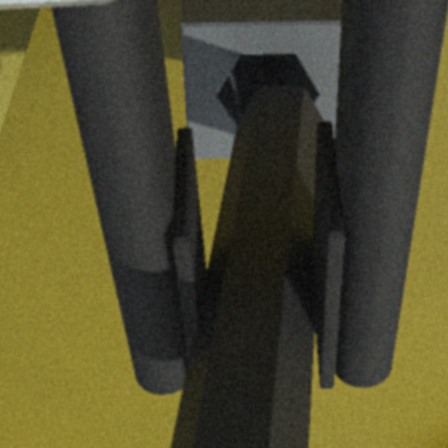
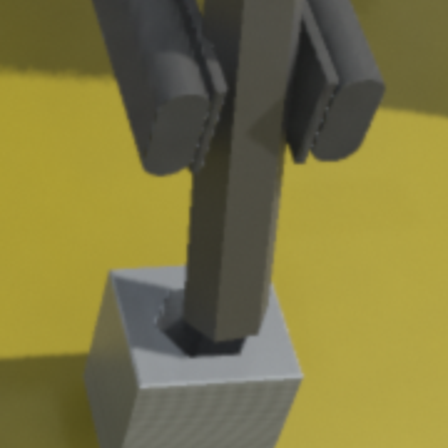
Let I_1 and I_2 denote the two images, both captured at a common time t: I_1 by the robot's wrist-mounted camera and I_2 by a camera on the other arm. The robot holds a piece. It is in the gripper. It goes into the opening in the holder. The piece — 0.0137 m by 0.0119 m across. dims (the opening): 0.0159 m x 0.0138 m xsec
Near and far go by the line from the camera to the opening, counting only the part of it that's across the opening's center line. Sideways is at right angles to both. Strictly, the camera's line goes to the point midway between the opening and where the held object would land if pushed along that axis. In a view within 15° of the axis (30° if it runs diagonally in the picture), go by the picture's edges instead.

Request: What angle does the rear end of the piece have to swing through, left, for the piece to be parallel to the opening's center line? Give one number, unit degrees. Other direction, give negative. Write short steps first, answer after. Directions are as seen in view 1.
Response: Tip at [281, 123]
50 mm back along its center line: [255, 321]
If it were straight, that would be at [298, 367]
The difference has a component of 39.6 px left
At about 8.51 px/mm, that's 39.6 / 8.51 = 4.7 mm
Its rear end leans asin(4.7 / 50) = 5° that way, so its tip points right
Answer: -5
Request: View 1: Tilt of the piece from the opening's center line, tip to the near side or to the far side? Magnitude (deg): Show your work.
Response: Tip at [281, 123]
50 mm back along its center line: [255, 321]
If it were straight, that would be at [298, 367]
The difference has a component of 42.9 px to the near side
At about 5.74 px/mm, that's 42.9 / 5.74 = 7.5 mm
Its rear end leans asin(7.5 / 50) = 9° that way, so its tip points to the far side
Answer: 9 degrees to the far side
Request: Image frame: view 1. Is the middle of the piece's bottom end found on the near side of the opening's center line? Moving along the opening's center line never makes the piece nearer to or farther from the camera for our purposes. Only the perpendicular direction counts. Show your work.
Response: View 1: tip at [281, 123], opening at [267, 95]
View 2: tip at [225, 312], opening at [204, 321]
Let g be the gap along the axis, d the offset away from view 1's camera, and s the offset to the right in view 1
s ≈ 1.9 mm
In view 1 it looks 4.1 mm out along the axis: 0.54 g + 0.84 d - 0.01 s = 4.1
In view 2 it looks 2.3 mm out along the axis: 0.64 g - 0.66 d + 0.4 s = 2.3
Solving: g = 4.5 mm, d = 2.0 mm
Answer: No
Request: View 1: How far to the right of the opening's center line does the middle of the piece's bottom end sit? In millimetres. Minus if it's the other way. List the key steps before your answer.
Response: Tip at [281, 123], opening at [267, 95]
Gap along the axis ≈ 4.5 mm
Pushed straight in, it lands at [280, 106]
Its miss has a component of 11.8 px right
Scale that way ≈ 6.39 px/mm
Offset = 11.8 / 6.39 = 1.8 mm
Answer: +1.8
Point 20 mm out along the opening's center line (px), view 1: [272, 175]
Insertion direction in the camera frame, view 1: [-0.01, -0.78, 0.62]
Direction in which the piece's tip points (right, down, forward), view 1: [0.10, -0.69, 0.72]
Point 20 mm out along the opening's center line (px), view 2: [230, 239]
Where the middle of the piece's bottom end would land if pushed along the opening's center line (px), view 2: [219, 329]
